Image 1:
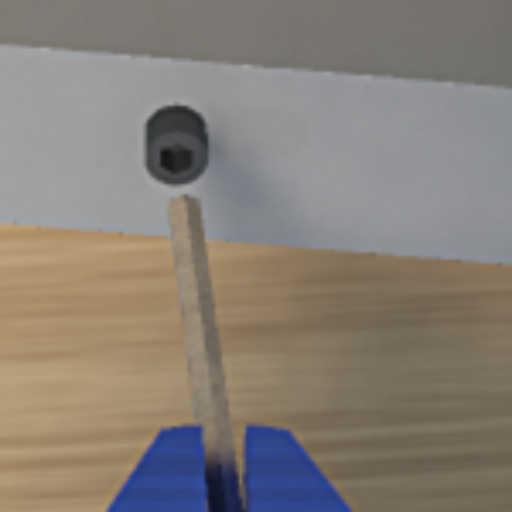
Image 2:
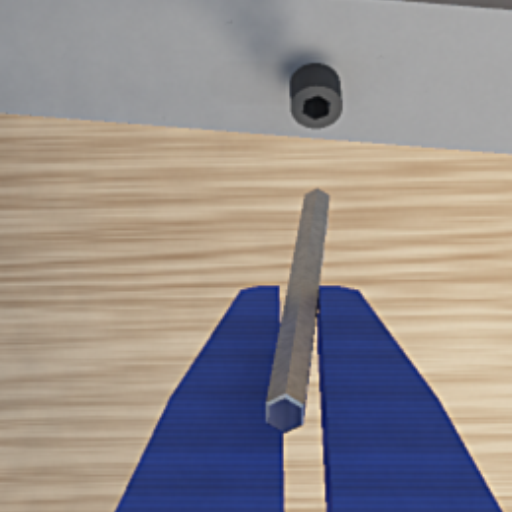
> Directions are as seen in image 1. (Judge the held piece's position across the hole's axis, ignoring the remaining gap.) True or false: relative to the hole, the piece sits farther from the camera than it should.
False
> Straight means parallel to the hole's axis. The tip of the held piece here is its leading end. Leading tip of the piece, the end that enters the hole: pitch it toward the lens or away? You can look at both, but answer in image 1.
Away
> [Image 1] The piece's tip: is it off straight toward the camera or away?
Toward, by 20°.
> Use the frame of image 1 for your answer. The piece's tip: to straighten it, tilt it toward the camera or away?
Away, by 20°.
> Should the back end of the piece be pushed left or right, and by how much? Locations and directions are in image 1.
Left, 5°
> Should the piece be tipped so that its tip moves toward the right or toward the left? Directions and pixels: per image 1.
Its tip should move toward the right.
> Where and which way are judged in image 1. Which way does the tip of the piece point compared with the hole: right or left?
Left
